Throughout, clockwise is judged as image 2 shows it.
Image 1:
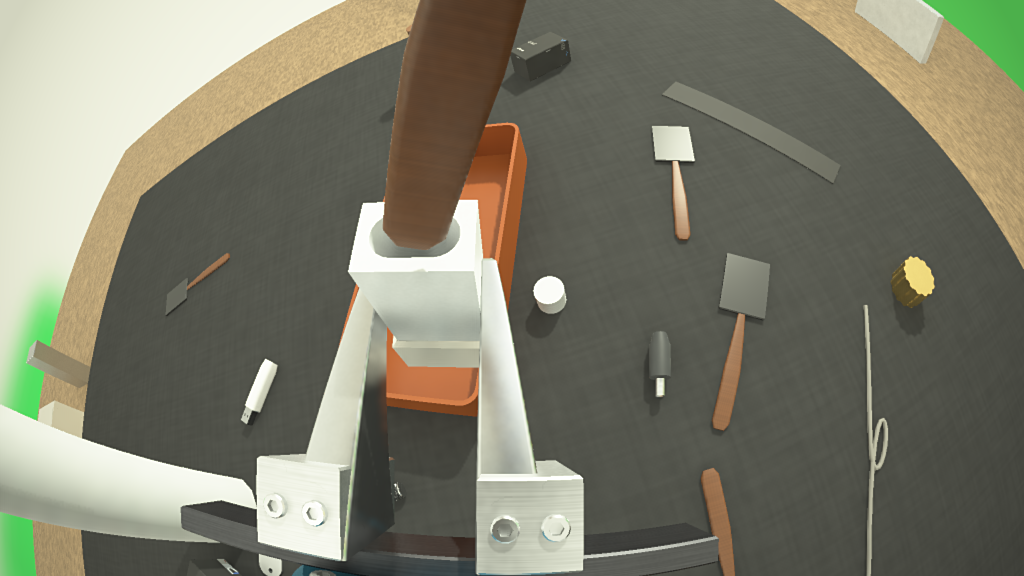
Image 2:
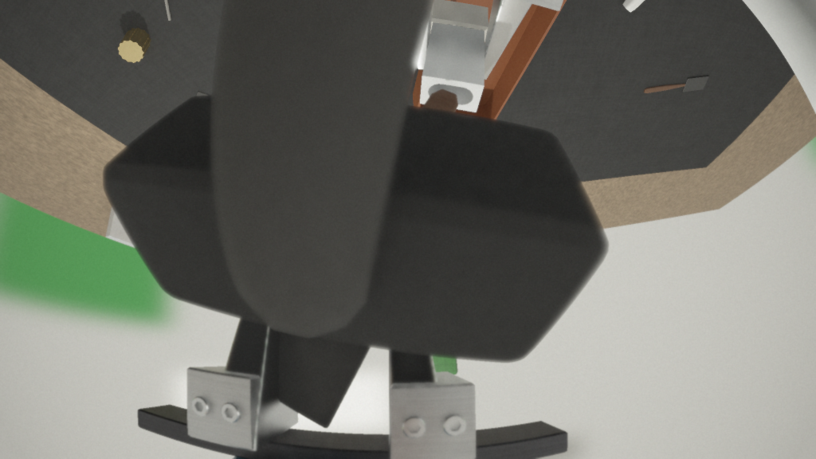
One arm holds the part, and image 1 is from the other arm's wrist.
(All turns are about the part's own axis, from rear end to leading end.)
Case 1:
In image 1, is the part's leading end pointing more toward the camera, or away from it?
away
